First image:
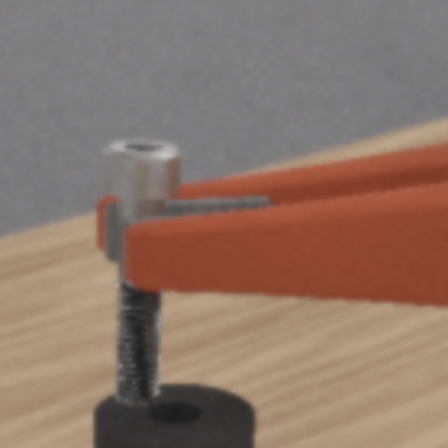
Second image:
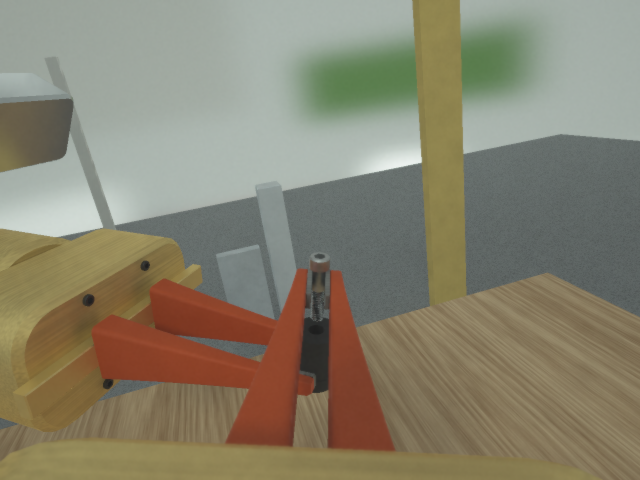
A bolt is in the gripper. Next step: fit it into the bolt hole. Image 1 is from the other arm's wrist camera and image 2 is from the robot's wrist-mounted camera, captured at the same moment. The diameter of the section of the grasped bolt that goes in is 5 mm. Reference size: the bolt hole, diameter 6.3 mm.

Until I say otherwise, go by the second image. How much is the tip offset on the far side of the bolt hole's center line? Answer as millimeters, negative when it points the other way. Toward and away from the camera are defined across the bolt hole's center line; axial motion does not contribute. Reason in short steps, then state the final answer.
The second image: tip at (316, 318), bolt hole at (316, 329)
The first image: tip at (136, 397), bolt hole at (174, 413)
Let g be the gap along the axis, d the offset away from the second image's camera, and s the offset to the right in the second image
s ≈ 0.0 mm
In the second image it looks 4.5 mm out along the axis: 0.82 g + 0.58 d = 4.5
In the first image it looks -4.1 mm across the axis (right is positive): -0.96 d - 0.29 s = -4.1
Solving: g = 2.5 mm, d = 4.3 mm
Answer: +4.3
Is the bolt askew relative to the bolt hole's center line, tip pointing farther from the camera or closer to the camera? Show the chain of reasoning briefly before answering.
Tip at (316, 318)
20 mm back along its center line: (319, 274)
If it were straight, that would be at (318, 273)
The difference has a component of 0.9 px closer to the camera
At about 1.24 px/mm, that's 0.9 / 1.24 = 0.7 mm
Its back end leans asin(0.7 / 20) = 2° that way, so its tip points farther from the camera
Answer: Farther
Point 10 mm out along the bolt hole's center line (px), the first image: (174, 328)
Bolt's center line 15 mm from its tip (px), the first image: (140, 266)
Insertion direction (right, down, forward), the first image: [0.00, 0.92, 0.40]
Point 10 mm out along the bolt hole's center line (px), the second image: (317, 307)
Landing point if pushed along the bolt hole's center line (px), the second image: (316, 323)
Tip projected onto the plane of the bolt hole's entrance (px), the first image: (137, 417)
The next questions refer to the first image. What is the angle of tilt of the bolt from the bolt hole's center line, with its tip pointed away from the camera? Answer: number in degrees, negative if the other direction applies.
-1
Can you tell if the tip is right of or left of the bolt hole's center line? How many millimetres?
4.2 mm left
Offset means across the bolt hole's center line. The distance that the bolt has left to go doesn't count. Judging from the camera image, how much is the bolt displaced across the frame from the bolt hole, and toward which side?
4.2 mm toward the left
